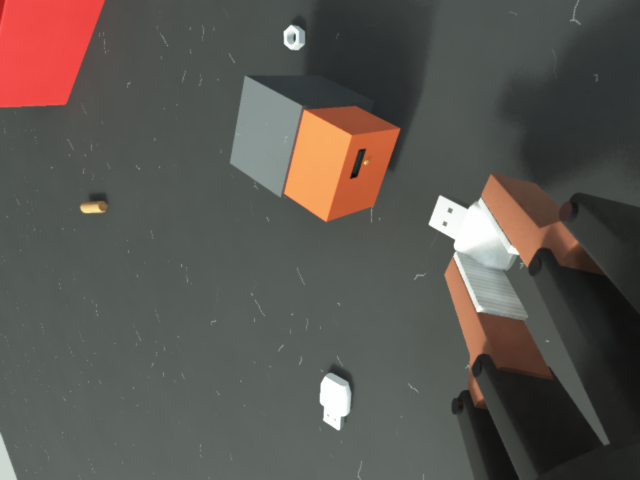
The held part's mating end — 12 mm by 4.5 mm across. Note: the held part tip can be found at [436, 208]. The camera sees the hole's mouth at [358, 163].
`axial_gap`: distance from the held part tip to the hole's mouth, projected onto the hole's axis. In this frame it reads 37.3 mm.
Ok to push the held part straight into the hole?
Yes. It's lined up and straight, so slide it straight in.
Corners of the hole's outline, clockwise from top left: [358, 149], [366, 148], [357, 177], [349, 179]
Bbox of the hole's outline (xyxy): [349, 148, 366, 179]
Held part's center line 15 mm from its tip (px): [473, 228]
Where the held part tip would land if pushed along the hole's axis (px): [357, 163]
